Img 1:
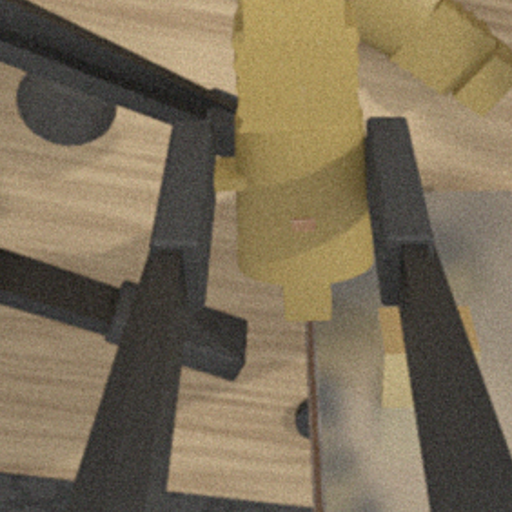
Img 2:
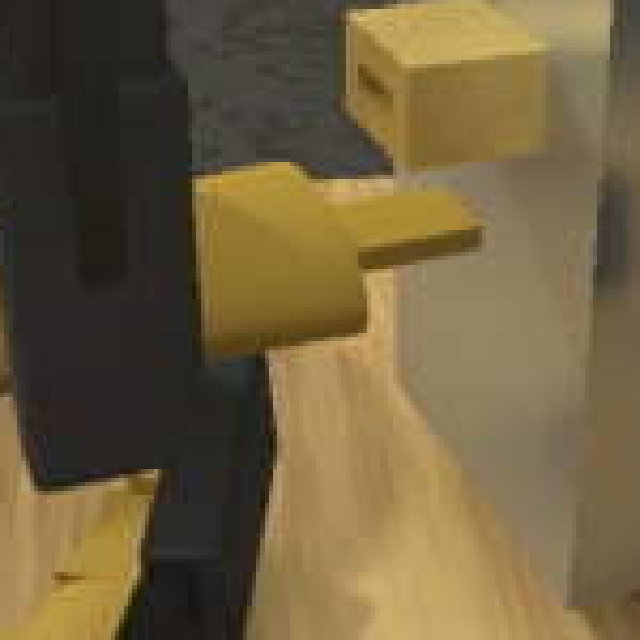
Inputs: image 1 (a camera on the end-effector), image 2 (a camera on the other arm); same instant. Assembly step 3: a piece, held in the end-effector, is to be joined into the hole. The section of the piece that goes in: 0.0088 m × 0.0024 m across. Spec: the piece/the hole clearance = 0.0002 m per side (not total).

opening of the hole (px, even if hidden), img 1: (428, 329)
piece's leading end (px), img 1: (308, 316)
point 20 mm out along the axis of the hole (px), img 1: (436, 248)
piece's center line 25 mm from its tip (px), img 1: (303, 214)
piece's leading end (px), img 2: (461, 216)
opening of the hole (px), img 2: (374, 89)
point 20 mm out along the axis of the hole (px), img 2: (181, 119)
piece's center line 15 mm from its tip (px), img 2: (303, 246)
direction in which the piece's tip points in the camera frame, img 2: [0.88, -0.19, 0.44]
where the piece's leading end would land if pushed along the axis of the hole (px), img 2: (464, 215)
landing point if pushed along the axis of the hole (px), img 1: (308, 317)

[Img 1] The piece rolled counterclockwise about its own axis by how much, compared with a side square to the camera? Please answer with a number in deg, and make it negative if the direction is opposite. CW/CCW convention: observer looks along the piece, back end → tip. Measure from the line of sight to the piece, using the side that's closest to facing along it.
0

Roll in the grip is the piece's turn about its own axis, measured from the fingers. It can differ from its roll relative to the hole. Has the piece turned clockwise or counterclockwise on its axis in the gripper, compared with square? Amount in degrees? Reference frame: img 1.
0°

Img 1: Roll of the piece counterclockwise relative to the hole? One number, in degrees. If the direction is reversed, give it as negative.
-1

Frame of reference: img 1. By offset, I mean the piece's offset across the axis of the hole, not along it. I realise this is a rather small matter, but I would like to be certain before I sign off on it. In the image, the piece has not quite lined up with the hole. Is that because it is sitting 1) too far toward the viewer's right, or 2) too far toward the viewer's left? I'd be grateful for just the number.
2

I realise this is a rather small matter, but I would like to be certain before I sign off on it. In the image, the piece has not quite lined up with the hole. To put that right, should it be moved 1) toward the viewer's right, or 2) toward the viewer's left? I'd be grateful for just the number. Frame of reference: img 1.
1

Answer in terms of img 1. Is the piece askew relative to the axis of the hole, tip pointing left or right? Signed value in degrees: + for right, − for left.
+2

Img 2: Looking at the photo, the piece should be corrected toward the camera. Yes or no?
No

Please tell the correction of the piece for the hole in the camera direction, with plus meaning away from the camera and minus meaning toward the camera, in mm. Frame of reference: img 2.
+18.2 mm
